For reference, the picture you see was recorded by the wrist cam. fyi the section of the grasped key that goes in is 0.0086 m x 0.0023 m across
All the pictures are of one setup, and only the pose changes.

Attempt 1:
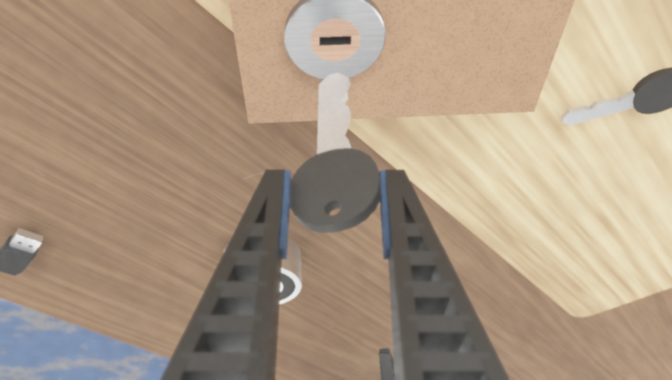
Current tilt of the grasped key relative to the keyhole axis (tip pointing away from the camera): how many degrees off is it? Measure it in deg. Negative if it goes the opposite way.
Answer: -2
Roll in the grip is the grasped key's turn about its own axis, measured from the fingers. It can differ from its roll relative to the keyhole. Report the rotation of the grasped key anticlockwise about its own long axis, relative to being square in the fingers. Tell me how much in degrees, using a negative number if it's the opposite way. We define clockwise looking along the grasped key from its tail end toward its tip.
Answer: 17
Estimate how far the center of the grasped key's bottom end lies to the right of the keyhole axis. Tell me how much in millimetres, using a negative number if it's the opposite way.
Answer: -1.1
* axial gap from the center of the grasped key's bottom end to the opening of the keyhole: 12.0 mm

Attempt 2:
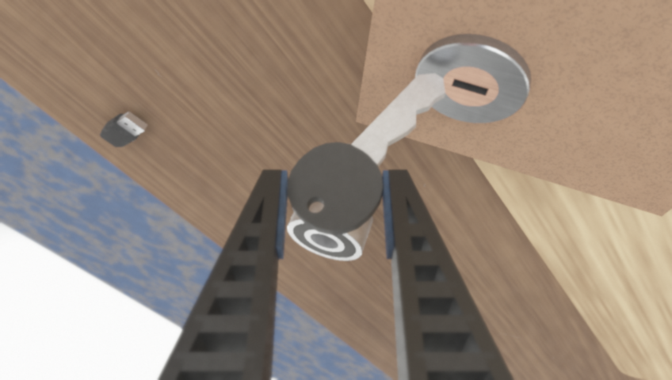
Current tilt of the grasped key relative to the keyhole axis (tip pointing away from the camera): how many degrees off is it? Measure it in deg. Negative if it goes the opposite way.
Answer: -10
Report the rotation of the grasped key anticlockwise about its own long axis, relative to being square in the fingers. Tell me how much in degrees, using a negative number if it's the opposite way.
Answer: 7
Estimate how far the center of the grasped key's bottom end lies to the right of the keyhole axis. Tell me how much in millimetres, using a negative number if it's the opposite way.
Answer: -8.3
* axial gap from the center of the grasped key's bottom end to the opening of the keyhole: 2.9 mm

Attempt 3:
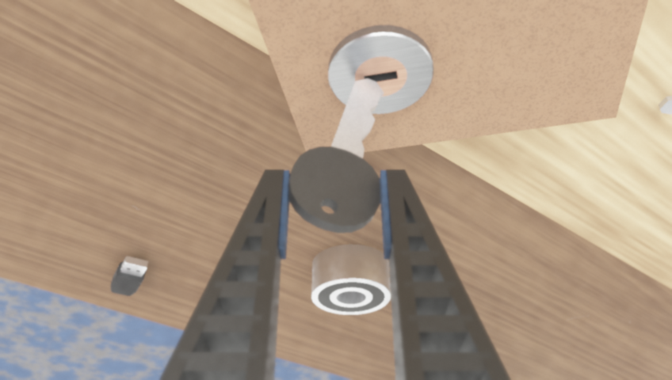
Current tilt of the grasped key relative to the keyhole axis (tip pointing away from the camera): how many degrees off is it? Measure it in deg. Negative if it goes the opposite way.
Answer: 4
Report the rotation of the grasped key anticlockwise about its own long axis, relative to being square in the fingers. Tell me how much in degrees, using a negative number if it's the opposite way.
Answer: -16
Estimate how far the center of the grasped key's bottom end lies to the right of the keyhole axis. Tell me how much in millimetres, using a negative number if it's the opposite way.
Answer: -2.9
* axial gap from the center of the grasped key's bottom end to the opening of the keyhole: 0.5 mm

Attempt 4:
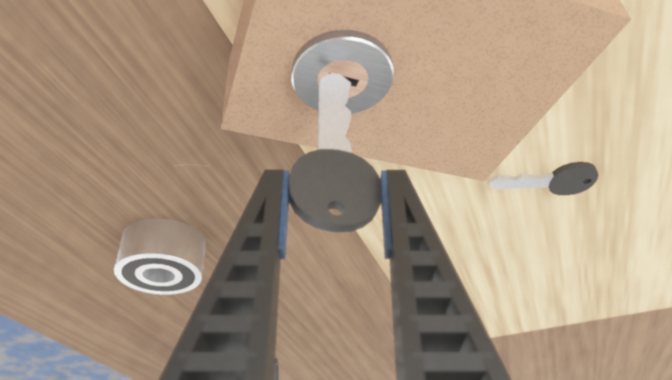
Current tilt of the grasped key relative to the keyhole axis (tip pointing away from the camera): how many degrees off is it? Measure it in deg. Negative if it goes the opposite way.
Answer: 1
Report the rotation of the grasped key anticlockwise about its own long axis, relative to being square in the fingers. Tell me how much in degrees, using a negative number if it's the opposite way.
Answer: -10
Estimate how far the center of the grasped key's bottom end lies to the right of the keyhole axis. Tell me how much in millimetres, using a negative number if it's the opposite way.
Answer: -2.2
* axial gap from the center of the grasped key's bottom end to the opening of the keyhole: 2.4 mm

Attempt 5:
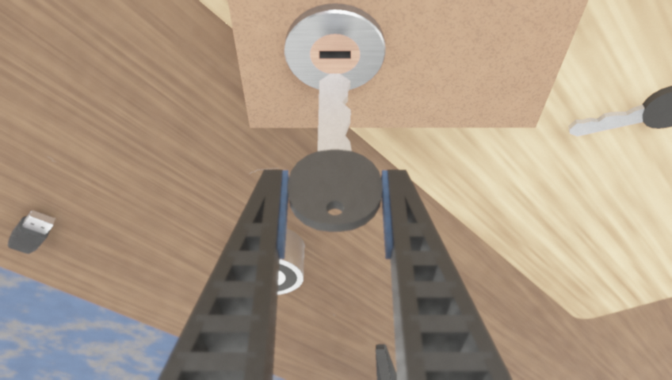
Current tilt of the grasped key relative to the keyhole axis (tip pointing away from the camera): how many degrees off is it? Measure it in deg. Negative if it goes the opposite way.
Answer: 0
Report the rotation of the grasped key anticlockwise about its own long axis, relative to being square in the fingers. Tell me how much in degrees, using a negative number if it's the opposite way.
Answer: 0
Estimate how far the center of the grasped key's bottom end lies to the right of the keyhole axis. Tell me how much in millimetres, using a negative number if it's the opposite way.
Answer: 0.0
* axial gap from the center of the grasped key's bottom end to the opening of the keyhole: 9.6 mm

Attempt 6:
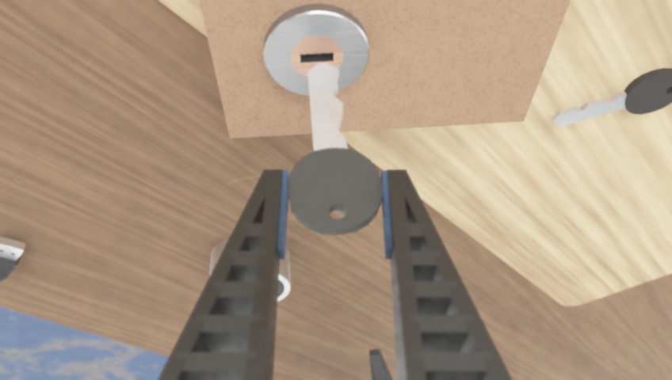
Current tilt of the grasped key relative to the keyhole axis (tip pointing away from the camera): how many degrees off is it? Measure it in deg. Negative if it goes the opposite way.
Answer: -7
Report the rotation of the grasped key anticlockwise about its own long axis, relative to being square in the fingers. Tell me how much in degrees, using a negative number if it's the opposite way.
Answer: -1
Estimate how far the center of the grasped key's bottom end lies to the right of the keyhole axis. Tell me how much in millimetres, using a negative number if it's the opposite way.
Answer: 1.4
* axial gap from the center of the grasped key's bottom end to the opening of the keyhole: 3.3 mm

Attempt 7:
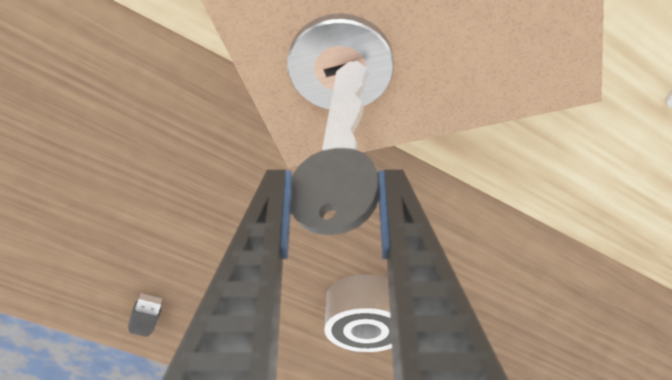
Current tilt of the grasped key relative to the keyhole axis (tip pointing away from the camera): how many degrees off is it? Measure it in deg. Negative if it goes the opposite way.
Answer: -15
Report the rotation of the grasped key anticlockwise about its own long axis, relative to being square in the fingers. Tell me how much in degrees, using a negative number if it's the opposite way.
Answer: 17
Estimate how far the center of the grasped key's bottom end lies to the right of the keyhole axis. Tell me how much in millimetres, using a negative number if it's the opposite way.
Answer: 3.8
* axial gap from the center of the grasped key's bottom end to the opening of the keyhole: 0.6 mm

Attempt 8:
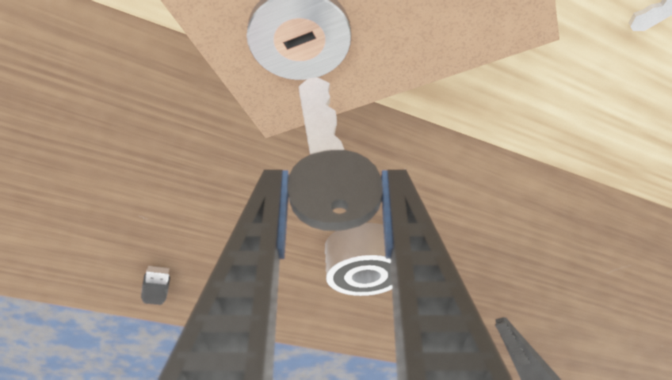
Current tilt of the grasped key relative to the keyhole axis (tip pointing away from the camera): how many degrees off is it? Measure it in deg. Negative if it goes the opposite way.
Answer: 1
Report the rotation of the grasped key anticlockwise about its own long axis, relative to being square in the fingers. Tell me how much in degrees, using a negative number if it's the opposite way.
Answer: 0
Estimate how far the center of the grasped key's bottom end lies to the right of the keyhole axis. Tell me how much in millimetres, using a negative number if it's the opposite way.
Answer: 3.5
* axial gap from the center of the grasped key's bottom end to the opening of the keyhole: 9.1 mm
